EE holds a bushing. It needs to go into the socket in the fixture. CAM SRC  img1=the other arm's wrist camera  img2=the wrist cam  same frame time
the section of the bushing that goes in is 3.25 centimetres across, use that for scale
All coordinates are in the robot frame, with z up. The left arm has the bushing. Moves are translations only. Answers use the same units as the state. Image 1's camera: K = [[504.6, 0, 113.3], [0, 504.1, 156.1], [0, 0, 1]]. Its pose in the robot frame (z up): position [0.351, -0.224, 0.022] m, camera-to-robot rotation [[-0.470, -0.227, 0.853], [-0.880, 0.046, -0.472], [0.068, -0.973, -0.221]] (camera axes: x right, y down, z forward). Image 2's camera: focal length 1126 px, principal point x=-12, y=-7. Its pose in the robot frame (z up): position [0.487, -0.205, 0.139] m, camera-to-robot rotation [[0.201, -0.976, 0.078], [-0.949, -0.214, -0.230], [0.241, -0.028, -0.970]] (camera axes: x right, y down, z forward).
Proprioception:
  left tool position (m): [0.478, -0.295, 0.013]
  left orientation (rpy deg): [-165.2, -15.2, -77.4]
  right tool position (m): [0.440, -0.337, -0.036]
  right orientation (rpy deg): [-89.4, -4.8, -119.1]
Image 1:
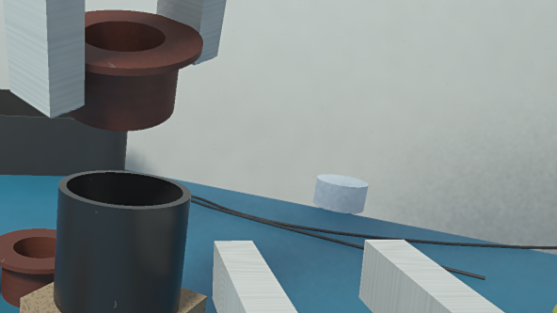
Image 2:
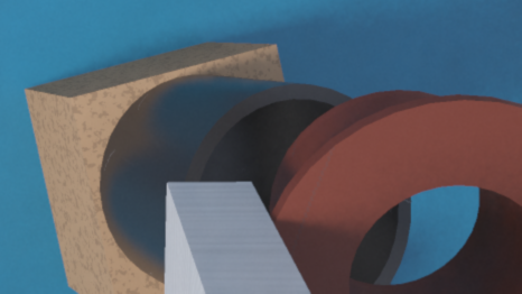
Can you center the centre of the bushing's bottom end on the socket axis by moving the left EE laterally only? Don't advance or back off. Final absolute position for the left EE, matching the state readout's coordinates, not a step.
[0.473, -0.296, 0.013]

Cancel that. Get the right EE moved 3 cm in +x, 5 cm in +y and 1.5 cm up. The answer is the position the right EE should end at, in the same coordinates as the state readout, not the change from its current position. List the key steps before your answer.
Now at [0.440, -0.337, -0.036]
Move by [0.030, 0.050, 0.015]
x: 0.440 + 0.030 = 0.470
y: -0.337 + 0.050 = -0.287
z: -0.036 + 0.015 = -0.021
=> [0.470, -0.287, -0.021]
